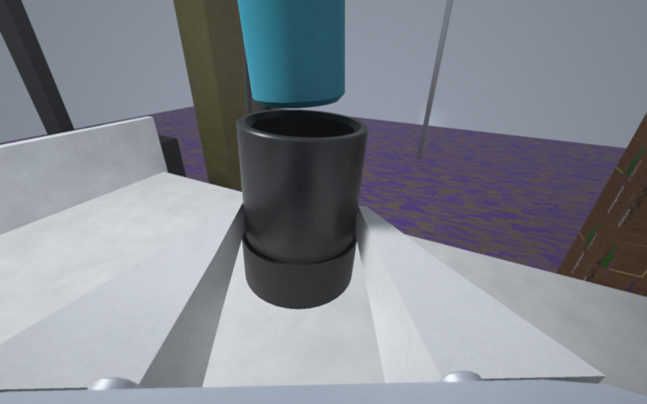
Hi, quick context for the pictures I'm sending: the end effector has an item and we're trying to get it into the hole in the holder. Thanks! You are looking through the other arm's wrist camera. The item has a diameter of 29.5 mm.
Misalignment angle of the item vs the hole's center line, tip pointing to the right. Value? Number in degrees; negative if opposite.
+6

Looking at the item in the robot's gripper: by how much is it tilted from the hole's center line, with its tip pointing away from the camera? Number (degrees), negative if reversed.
0

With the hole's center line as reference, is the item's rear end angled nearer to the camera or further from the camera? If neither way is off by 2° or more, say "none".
none

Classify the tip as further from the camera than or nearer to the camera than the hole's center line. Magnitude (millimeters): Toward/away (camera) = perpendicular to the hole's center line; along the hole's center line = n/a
further, 9.1 mm

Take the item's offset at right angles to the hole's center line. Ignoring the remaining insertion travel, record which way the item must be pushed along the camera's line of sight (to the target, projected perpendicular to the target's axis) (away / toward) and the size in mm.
Toward, 9.1 mm
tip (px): (299, 100)
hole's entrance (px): (303, 121)
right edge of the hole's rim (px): (354, 124)
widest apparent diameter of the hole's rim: 105 px
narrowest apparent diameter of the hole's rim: 24 px
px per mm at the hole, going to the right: 3.3
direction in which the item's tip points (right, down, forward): [0.04, 0.87, 0.49]
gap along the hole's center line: 4.6 mm
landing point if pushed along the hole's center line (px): (299, 115)
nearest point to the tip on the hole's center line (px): (304, 106)
